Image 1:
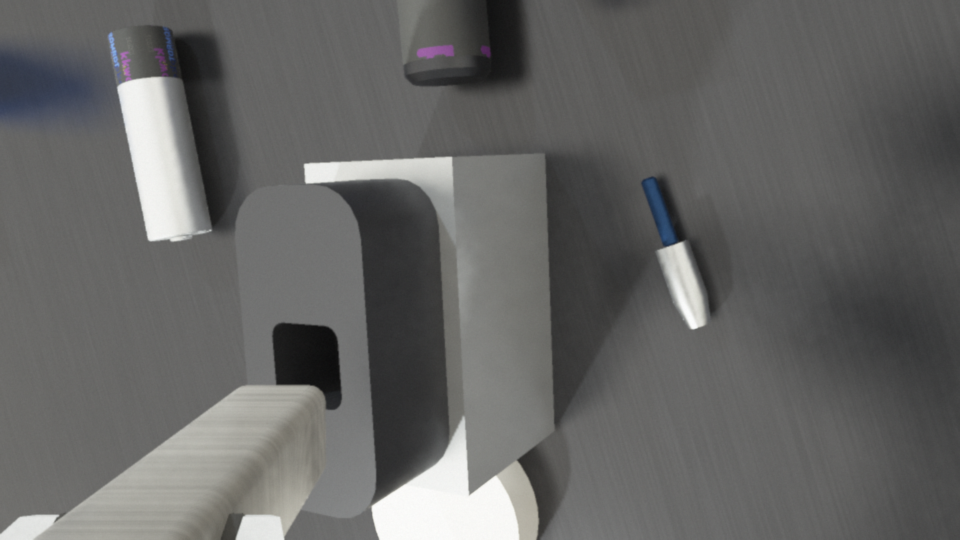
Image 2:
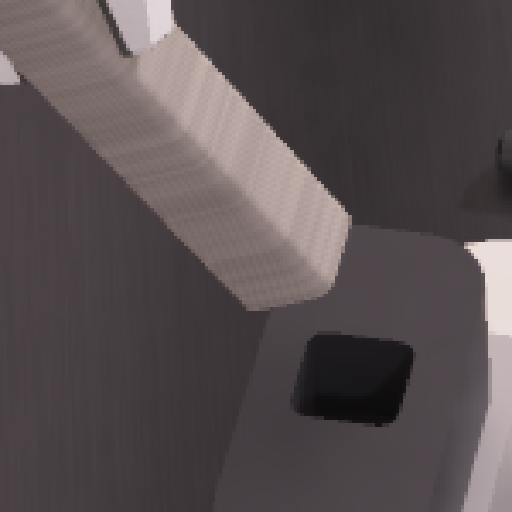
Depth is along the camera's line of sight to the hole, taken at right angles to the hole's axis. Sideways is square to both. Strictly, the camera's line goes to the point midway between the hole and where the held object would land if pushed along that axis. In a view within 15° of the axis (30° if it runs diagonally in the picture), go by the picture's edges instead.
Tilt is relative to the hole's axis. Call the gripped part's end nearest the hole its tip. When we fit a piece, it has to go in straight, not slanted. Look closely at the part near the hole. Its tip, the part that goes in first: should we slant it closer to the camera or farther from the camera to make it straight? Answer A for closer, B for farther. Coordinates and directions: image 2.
B
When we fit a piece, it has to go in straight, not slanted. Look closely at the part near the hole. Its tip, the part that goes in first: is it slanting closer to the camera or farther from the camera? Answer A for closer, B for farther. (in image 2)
A
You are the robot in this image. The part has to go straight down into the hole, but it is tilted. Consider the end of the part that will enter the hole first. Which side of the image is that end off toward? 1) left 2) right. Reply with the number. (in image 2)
2
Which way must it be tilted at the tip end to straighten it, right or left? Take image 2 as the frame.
left
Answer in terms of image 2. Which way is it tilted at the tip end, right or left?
right
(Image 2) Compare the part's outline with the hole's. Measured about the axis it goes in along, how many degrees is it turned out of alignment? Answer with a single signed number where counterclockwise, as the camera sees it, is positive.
-2 degrees
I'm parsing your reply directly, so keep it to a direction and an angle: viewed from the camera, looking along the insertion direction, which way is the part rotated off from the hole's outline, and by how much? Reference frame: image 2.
clockwise 2°
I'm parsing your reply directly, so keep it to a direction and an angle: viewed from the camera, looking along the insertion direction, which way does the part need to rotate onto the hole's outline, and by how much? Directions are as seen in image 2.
counterclockwise 2°
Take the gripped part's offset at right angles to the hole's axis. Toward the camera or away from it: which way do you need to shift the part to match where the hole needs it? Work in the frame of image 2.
Toward
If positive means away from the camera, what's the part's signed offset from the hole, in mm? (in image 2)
+9.4 mm
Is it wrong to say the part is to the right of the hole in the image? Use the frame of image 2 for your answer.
Yes
